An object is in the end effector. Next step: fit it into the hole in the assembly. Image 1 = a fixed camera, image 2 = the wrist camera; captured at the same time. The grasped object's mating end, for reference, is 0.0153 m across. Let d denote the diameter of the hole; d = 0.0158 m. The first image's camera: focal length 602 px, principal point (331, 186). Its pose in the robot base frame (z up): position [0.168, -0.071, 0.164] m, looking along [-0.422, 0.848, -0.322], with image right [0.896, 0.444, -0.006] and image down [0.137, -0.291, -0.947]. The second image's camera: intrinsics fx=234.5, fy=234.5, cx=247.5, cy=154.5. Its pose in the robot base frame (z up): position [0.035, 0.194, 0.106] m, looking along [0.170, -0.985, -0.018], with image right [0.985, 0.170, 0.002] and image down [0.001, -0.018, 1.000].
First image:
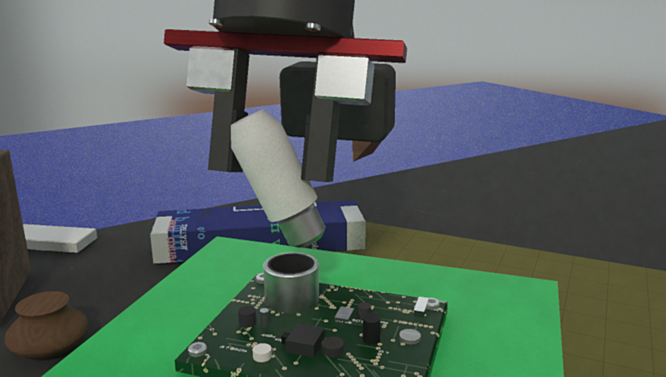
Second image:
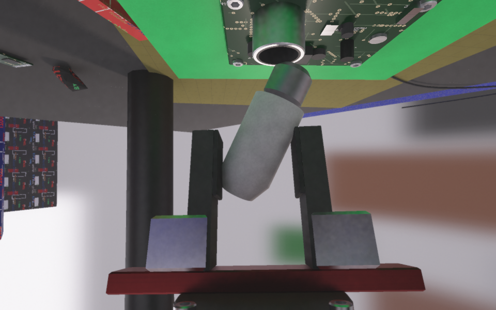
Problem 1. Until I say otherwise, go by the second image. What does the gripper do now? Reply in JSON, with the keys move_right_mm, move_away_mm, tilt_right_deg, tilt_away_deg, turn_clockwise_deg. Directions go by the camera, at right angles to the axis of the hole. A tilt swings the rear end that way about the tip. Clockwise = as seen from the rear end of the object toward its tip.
{"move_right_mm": -6.5, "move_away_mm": 4.8, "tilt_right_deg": 25, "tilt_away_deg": 1, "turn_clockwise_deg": 0}
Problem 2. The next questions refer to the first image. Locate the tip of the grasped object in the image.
(309, 240)
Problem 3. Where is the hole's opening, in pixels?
(290, 263)
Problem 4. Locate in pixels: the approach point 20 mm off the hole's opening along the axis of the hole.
(289, 213)
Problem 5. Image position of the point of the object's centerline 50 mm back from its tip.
(248, 120)
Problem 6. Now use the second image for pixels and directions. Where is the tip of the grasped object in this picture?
(295, 69)
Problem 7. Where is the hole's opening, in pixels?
(278, 56)
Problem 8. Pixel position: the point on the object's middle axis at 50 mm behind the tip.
(238, 189)
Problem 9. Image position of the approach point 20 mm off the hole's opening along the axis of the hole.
(278, 106)
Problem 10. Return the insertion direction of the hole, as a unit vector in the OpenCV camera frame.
[0.00, -1.00, 0.02]
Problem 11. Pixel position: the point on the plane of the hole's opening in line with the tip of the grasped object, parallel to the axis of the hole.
(295, 49)
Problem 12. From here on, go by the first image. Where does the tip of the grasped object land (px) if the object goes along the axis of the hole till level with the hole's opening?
(310, 258)
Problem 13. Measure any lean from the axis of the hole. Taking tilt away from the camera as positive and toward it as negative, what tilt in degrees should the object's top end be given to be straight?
-6°
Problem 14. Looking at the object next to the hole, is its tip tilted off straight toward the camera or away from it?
Its tip is tilted off toward the camera.
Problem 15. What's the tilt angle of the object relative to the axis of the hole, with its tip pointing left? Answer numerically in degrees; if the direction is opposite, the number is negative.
-25
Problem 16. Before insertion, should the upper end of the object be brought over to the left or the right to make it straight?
right
